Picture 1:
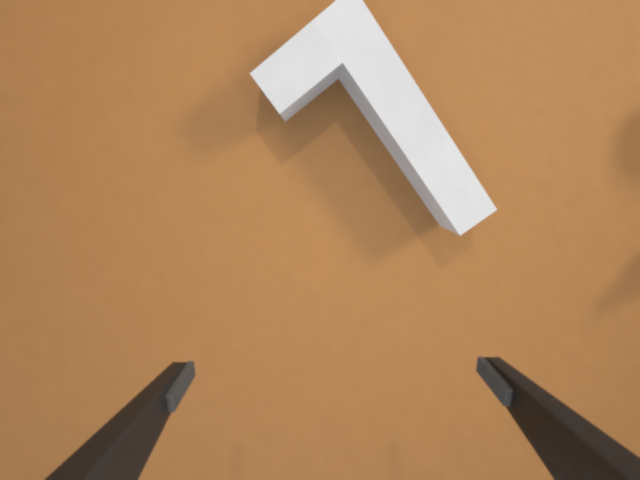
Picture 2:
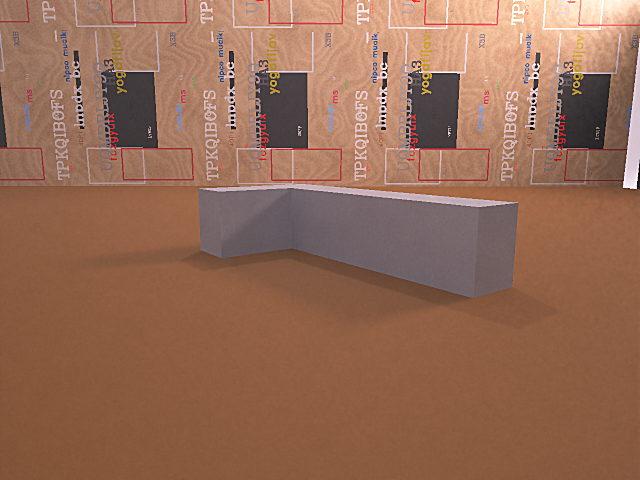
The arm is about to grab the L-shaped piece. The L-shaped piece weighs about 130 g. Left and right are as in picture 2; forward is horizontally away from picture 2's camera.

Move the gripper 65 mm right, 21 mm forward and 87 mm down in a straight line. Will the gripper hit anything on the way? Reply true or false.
false
